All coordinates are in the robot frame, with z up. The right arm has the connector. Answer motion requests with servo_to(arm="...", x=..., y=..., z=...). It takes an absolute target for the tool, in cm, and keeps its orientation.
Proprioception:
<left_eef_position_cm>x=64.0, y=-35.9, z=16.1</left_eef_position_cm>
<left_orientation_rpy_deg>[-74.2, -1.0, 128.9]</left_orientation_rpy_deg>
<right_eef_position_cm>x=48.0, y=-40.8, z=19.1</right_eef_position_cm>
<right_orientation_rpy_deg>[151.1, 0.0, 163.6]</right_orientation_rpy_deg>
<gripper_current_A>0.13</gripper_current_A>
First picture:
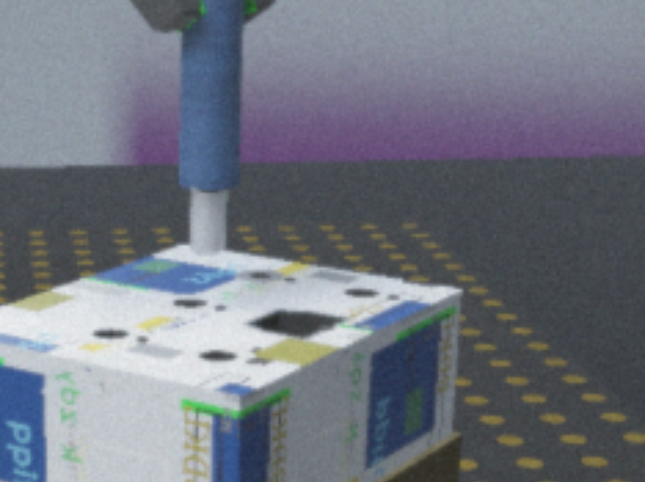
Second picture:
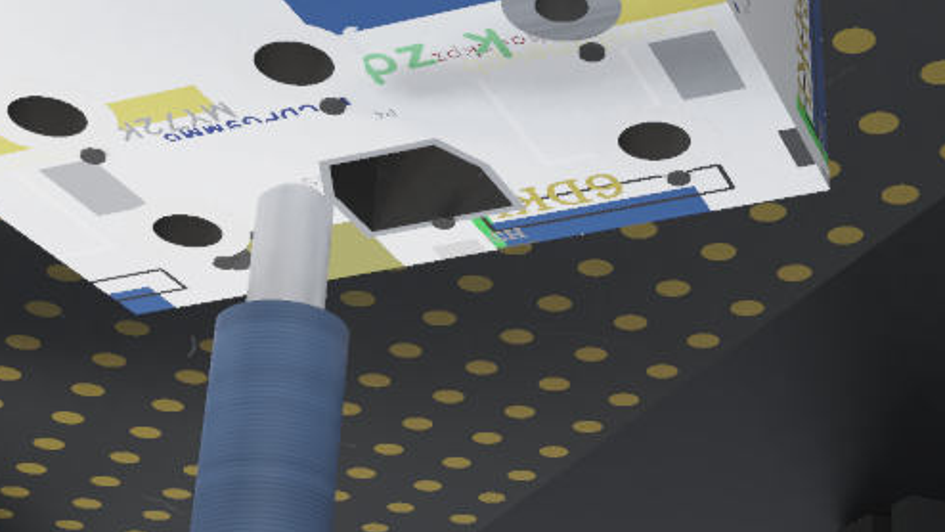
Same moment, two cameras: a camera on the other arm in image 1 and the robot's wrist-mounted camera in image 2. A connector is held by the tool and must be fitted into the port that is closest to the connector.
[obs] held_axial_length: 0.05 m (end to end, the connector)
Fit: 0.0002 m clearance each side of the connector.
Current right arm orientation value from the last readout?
[151.1, 0.0, 163.6]
